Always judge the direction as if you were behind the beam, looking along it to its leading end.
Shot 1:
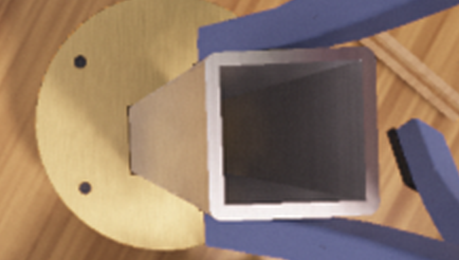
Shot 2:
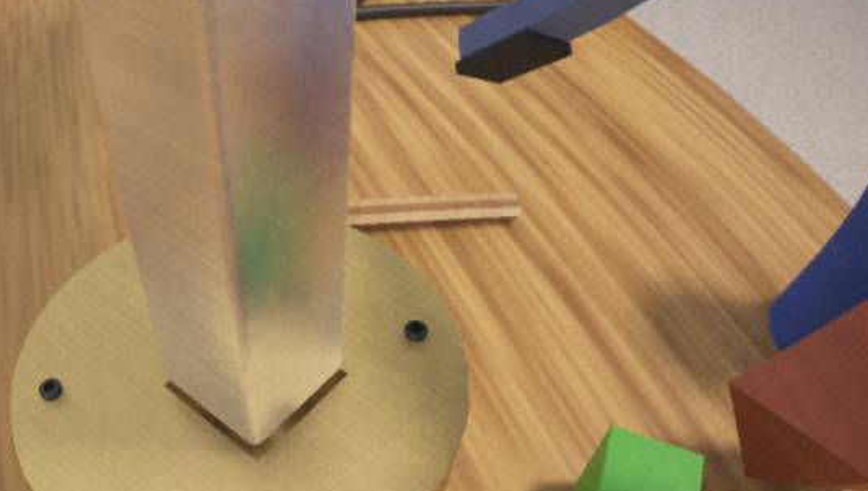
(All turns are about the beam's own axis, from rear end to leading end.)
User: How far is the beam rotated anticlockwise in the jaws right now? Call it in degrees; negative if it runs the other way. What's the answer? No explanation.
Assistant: 0.0
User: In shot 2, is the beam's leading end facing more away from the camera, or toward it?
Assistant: away
